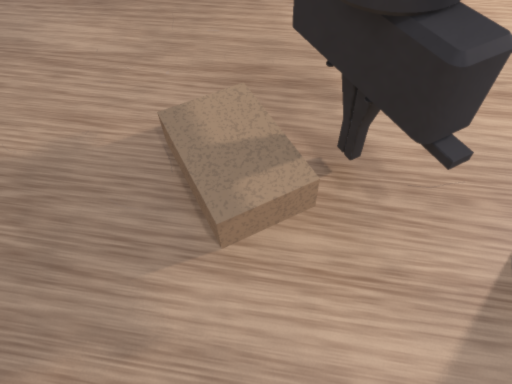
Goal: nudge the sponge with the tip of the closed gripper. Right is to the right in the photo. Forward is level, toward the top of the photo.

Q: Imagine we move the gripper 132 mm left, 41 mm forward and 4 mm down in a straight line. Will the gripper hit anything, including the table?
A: Yes
